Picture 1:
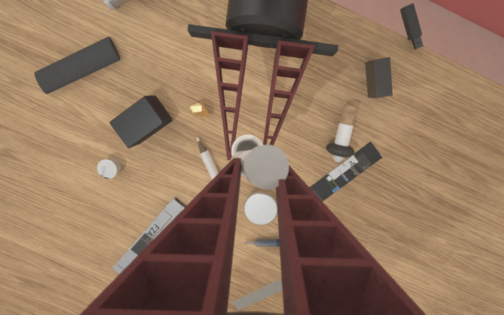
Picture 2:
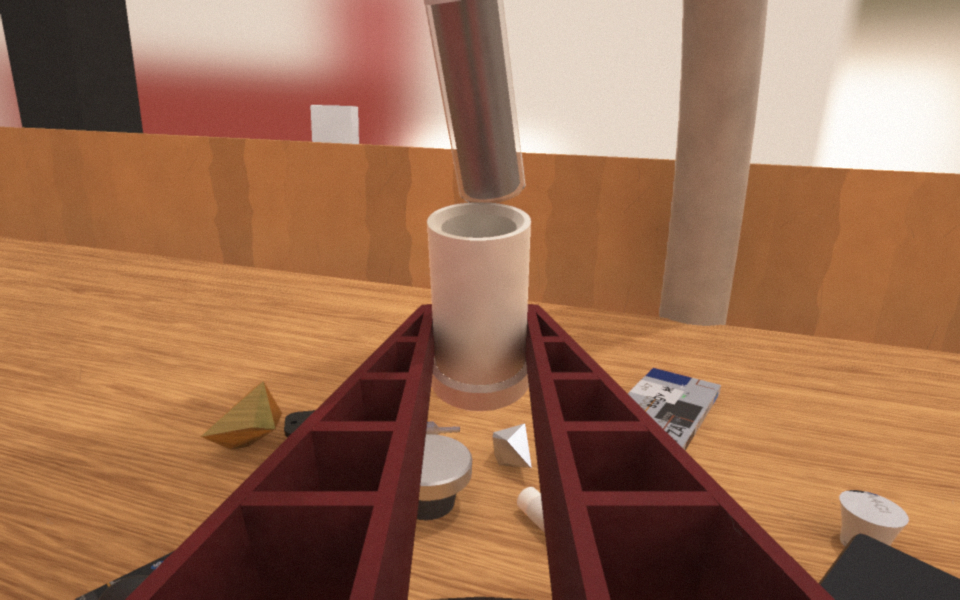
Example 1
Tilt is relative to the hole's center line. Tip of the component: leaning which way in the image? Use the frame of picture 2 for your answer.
Right

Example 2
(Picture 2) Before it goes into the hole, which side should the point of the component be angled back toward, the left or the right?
It should be angled back toward the left.

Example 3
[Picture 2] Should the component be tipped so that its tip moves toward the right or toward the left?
Its tip should move toward the left.

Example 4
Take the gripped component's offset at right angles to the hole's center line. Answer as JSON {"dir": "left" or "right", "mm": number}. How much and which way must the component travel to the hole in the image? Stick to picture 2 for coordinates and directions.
{"dir": "left", "mm": 3}

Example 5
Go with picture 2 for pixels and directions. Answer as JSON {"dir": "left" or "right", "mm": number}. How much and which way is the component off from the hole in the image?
{"dir": "right", "mm": 3}

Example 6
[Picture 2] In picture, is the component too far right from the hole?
Yes

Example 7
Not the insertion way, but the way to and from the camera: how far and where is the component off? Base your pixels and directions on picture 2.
9 mm too far from the camera

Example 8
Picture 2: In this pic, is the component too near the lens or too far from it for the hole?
Too far
